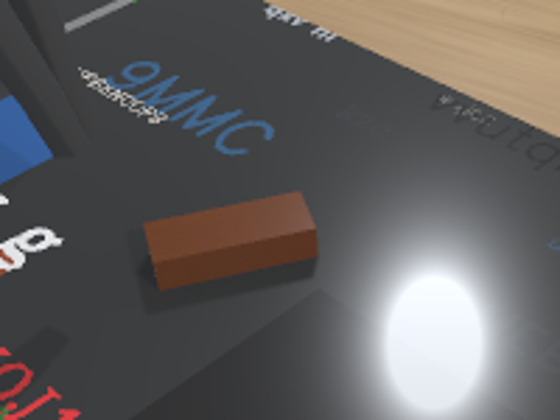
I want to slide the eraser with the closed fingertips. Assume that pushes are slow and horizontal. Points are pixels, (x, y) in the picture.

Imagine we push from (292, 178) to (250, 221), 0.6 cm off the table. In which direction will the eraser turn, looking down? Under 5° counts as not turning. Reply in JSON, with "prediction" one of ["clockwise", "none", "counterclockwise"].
{"prediction": "clockwise"}
